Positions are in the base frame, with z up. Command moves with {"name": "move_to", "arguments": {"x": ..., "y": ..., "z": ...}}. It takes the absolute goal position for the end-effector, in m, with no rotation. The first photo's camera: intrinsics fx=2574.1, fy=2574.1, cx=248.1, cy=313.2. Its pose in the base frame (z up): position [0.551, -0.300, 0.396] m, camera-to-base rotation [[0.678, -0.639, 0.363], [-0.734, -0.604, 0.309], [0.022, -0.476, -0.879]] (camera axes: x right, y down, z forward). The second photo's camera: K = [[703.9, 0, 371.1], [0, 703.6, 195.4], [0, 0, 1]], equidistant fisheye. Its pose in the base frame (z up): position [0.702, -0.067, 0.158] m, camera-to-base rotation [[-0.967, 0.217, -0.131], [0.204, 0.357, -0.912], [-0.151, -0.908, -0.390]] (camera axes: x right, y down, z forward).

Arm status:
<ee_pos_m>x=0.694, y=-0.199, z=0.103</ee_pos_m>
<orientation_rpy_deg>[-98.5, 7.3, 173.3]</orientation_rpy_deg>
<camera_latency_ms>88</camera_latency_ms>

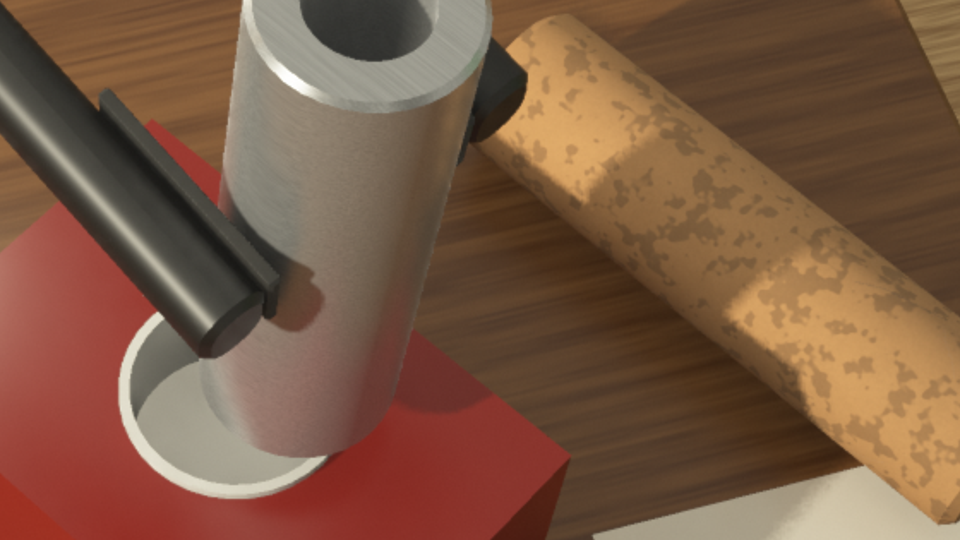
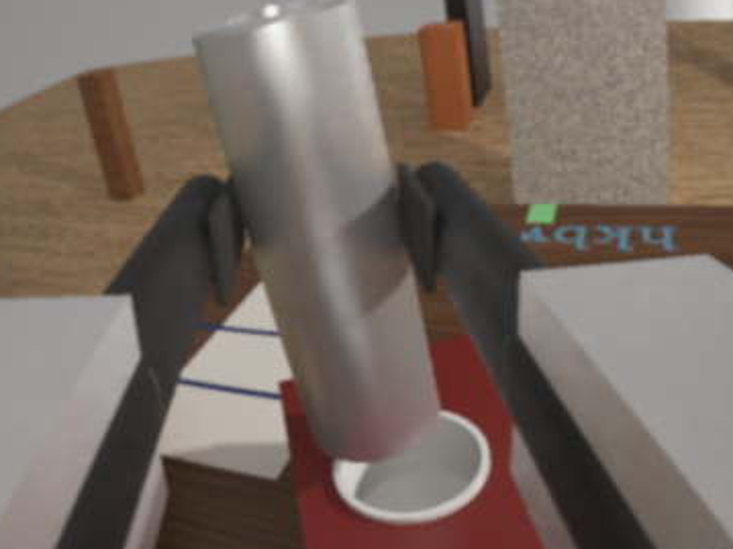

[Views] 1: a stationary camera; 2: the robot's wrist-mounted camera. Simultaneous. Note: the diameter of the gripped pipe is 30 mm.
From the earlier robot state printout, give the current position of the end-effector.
x=0.694, y=-0.199, z=0.103

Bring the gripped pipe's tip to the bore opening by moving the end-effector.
{"name": "move_to", "arguments": {"x": 0.689, "y": -0.191, "z": 0.094}}
